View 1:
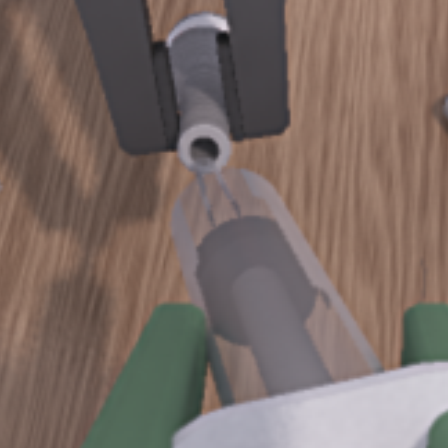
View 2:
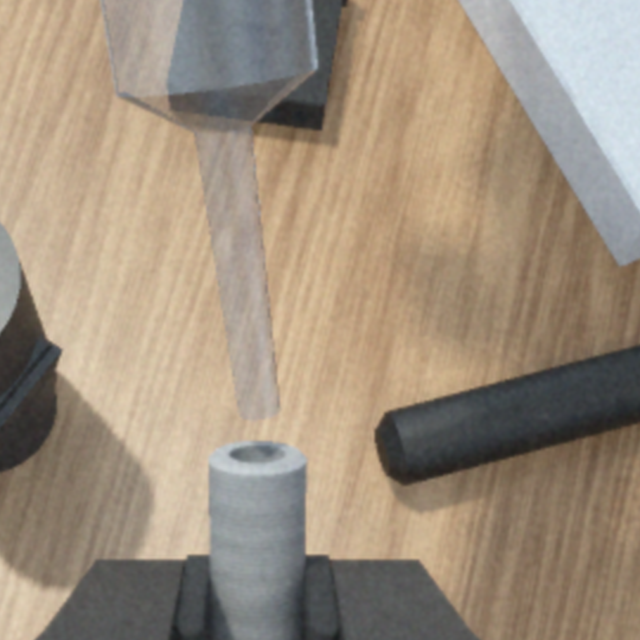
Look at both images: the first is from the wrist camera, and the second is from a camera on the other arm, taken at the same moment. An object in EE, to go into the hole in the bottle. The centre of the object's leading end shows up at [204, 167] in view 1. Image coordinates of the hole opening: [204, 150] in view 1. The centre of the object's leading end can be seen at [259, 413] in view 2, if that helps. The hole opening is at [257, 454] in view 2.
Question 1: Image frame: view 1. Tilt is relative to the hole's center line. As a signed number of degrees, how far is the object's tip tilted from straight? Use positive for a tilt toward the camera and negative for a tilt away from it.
-2°
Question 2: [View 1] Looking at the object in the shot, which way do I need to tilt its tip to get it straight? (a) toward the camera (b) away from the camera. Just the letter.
a
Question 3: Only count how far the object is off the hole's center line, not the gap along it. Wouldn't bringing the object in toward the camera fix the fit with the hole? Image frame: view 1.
Yes
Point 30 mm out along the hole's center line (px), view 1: [203, 232]
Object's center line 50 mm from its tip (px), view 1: [268, 314]
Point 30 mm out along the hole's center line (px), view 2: [257, 3]
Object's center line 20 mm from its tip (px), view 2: [222, 127]
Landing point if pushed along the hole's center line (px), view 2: [259, 447]
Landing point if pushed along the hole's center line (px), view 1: [204, 161]
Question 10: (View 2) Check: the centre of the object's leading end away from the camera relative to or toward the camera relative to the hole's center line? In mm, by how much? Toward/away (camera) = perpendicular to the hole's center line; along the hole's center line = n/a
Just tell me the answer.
Away, 2 mm
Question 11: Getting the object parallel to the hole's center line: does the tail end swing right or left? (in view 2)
Right
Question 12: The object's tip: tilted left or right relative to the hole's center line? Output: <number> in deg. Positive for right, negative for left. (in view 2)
7
